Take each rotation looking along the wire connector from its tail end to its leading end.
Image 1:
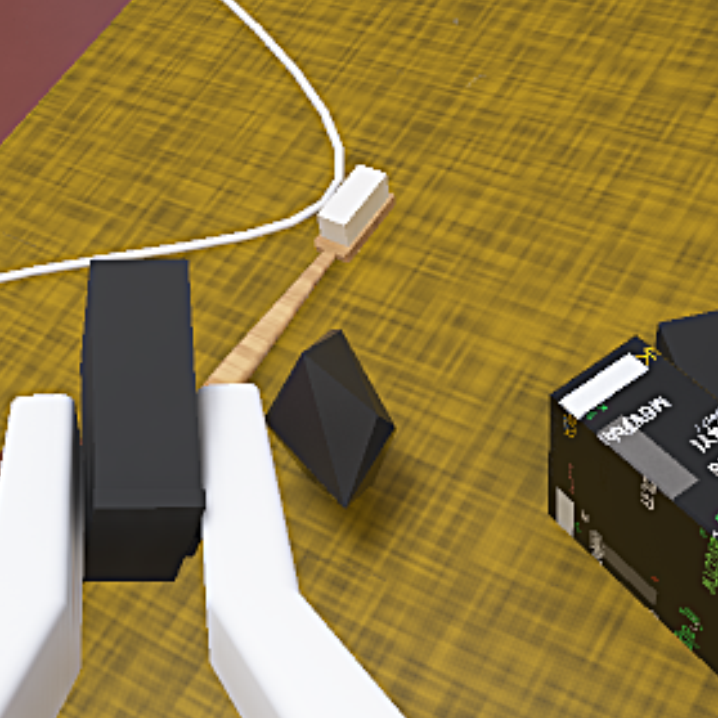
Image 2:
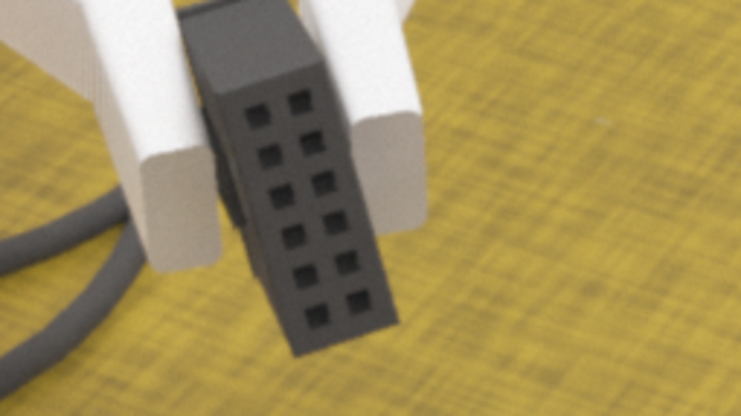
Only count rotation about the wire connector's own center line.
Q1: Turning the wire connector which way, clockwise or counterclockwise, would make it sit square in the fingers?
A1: counterclockwise
